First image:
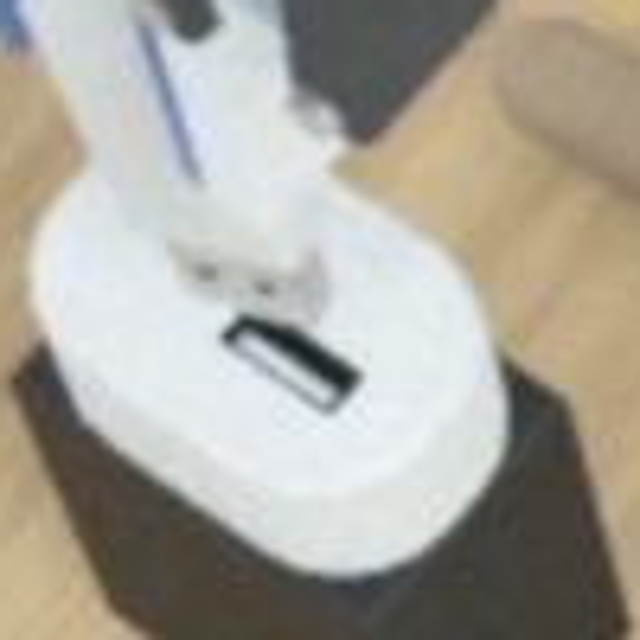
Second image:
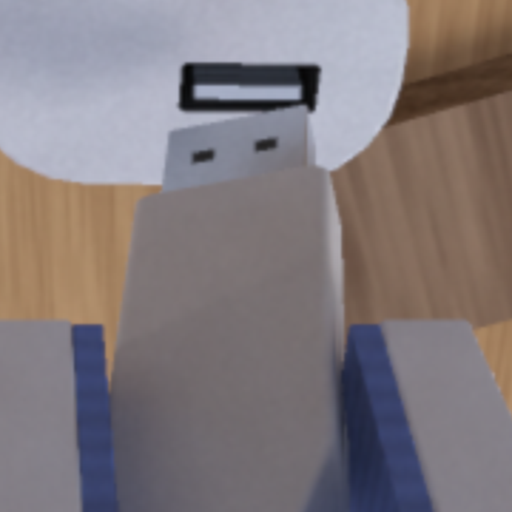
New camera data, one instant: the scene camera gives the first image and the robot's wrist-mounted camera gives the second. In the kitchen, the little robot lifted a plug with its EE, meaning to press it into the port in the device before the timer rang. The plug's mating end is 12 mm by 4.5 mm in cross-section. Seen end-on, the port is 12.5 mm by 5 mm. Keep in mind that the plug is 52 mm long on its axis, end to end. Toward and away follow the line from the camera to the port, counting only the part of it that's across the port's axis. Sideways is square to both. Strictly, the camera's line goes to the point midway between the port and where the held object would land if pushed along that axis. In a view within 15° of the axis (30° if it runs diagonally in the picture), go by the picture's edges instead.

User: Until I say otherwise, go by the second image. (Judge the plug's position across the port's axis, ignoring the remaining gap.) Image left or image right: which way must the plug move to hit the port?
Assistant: Image right

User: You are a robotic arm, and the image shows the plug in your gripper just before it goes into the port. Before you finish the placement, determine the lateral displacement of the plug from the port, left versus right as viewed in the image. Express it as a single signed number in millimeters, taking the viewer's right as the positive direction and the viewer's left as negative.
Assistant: -1 mm

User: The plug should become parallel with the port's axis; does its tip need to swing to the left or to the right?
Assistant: Left

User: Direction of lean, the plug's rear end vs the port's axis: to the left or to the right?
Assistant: Left

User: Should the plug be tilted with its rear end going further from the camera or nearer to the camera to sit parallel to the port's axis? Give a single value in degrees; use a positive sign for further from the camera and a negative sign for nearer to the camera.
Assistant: 2

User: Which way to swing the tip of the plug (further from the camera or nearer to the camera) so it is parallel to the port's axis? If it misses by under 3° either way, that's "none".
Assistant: none

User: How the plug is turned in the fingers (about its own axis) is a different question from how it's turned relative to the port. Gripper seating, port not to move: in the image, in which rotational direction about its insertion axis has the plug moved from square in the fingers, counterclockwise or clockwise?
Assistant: Counterclockwise

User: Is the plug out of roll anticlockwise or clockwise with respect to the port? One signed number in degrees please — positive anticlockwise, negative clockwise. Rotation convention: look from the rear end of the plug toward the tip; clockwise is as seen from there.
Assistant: 17

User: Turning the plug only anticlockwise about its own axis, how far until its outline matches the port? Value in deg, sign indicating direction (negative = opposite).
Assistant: -17

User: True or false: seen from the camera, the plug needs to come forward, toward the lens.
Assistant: False

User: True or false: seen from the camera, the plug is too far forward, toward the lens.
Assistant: True
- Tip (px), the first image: (263, 292)
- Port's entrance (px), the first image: (291, 357)
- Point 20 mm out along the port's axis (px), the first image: (253, 251)
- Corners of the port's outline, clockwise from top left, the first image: (252, 295), (368, 375), (330, 418), (214, 339)
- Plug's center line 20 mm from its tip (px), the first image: (204, 168)
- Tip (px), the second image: (241, 138)
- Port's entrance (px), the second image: (248, 88)
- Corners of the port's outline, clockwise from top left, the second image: (181, 62), (321, 64), (315, 113), (177, 111)
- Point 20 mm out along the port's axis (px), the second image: (269, 208)
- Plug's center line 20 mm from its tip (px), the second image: (234, 270)
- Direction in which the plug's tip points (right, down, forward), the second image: [0.15, -0.62, 0.77]
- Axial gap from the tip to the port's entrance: 10 mm
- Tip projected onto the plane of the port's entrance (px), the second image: (233, 83)
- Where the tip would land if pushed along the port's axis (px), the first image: (281, 343)
